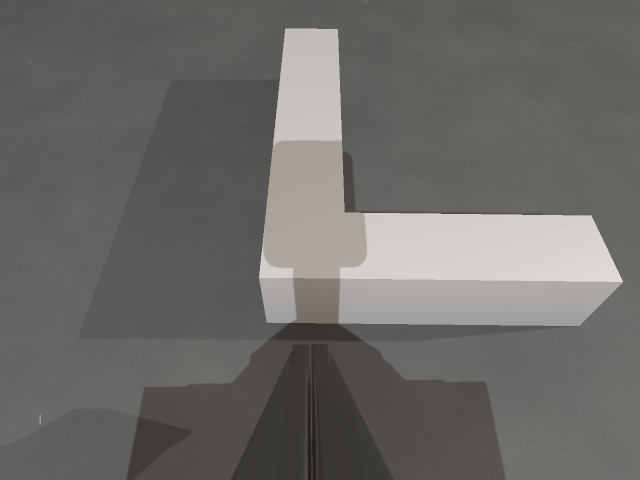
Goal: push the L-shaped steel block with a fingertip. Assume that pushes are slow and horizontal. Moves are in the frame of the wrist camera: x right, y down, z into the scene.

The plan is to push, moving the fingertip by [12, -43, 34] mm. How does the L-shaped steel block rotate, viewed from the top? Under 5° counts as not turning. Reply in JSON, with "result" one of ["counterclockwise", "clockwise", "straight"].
{"result": "straight"}

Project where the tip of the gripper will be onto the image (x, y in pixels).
[343, 231]

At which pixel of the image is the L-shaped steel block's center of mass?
[357, 187]

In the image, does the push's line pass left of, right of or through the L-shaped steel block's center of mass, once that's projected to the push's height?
Through it
